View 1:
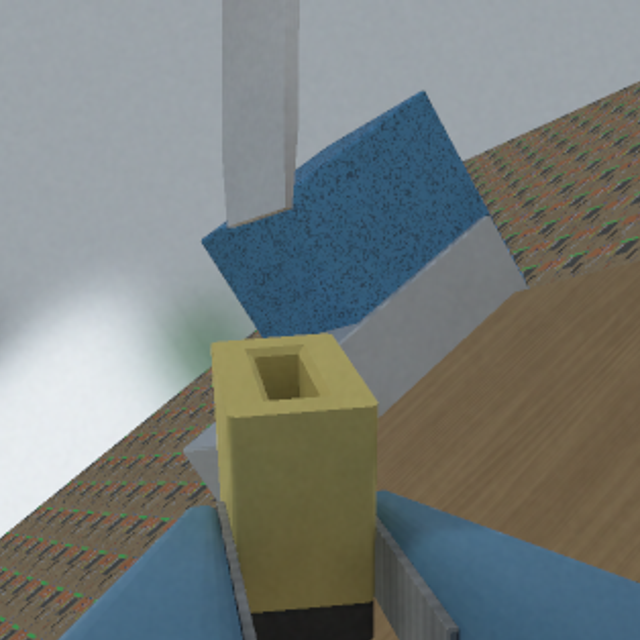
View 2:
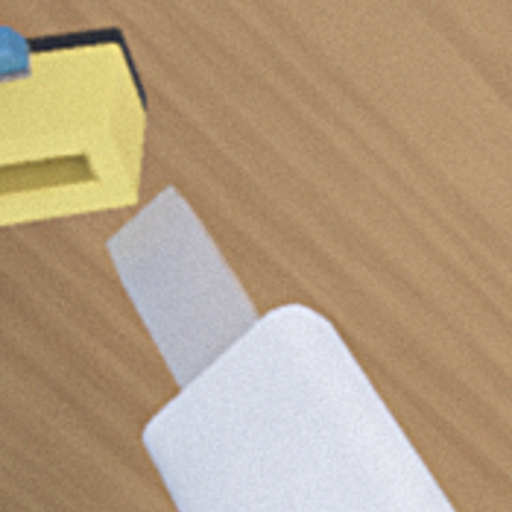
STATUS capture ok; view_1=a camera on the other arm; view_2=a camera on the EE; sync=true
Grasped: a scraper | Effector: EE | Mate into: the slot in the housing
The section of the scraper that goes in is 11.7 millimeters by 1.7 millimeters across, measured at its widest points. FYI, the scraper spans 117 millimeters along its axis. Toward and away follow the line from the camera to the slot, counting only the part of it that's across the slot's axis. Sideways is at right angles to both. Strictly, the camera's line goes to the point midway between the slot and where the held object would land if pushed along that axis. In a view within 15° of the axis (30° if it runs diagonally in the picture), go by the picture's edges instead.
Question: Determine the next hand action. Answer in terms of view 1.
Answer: Swing the scraper's back end 2 degrees to the left and 21 degrees nearer to the camera, pivoting on its leading end. Twist it 28 degrees clockwise, as seen from its back end. Shift the scraper 2.2 mm to the right and 14.4 mm nearer to the camera. Then slide it straight in.

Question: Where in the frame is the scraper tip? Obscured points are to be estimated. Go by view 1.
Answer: (258, 218)

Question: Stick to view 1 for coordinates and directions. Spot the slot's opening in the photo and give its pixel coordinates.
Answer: (285, 370)

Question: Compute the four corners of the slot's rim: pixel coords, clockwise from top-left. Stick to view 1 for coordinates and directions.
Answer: (253, 350), (298, 346), (323, 393), (270, 397)

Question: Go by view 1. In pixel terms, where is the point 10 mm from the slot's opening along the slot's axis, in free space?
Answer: (282, 266)

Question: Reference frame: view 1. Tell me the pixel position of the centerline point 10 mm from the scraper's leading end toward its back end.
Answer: (258, 120)

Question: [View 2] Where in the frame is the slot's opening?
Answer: (29, 179)

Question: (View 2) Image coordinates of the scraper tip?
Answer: (140, 215)

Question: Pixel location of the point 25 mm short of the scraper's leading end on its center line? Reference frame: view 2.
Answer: (213, 338)

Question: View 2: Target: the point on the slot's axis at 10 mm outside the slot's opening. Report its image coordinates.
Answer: (20, 227)

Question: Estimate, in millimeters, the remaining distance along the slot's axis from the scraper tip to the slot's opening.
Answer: 12.2 mm

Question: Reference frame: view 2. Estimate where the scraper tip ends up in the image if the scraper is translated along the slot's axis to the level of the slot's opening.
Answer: (146, 158)

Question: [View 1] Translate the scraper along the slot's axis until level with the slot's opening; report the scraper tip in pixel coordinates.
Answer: (262, 330)
